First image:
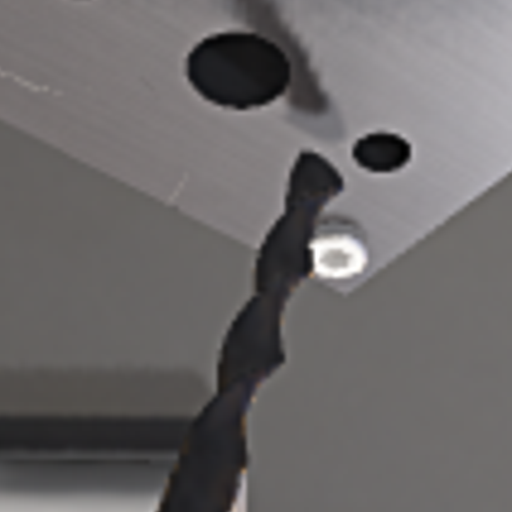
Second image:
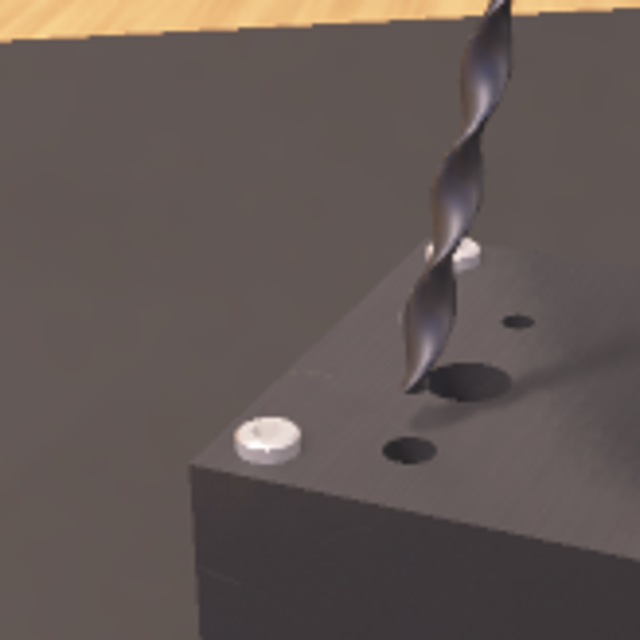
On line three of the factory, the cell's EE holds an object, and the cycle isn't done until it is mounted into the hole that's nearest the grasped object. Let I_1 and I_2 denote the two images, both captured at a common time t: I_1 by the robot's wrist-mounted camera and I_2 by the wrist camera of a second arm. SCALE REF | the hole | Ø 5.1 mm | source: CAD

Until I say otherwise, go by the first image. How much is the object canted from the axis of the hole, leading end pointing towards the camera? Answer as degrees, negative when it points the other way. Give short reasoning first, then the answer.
If it were straight, the object would be seen about 49° from end-on
It's seen about 33° from end-on
Its tail end leans 49 - 33 = 16° closer to the camera, so its leading end points farther from the camera
Answer: -16
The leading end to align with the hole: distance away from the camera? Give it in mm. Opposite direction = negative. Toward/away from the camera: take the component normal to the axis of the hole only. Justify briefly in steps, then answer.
The first image: leading end at (321, 169), hole at (381, 152)
The second image: leading end at (412, 388), hole at (409, 450)
Let g be the gap along the axis, d the offset away from the first image's camera, and s the offset to the right in the first image
s ≈ -5.1 mm
In the first image it looks 1.5 mm out along the axis: 0.74 g + 0.67 d + 0.02 s = 1.5
In the second image it looks 0.4 mm across the axis (right is positive): -0.97 d + 0.23 s = 0.4
Solving: g = 3.6 mm, d = -1.6 mm
Answer: 1.6
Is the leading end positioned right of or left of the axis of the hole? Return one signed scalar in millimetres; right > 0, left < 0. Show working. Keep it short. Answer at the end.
Leading end at (321, 169), hole at (381, 152)
Gap along the axis ≈ 3.6 mm
Pushed straight in, it lands at (323, 137)
Its miss has a component of 58.9 px left
Scale that way ≈ 11.64 px/mm
Offset = 58.9 / 11.64 = 5.1 mm
Answer: -5.1
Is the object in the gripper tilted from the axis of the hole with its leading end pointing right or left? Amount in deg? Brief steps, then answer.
Leading end at (321, 169)
30 mm back along its center line: (240, 387)
If it were straight, that would be at (300, 469)
The difference has a component of 60.9 px left
At about 13.4 px/mm, that's 60.9 / 13.4 = 4.5 mm
Its tail end leans asin(4.5 / 30) = 9° that way, so its leading end points right
Answer: right, 9°
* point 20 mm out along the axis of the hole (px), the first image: (372, 340)
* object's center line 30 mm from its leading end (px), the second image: (483, 79)
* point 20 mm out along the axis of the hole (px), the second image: (404, 249)
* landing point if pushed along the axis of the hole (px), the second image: (413, 423)
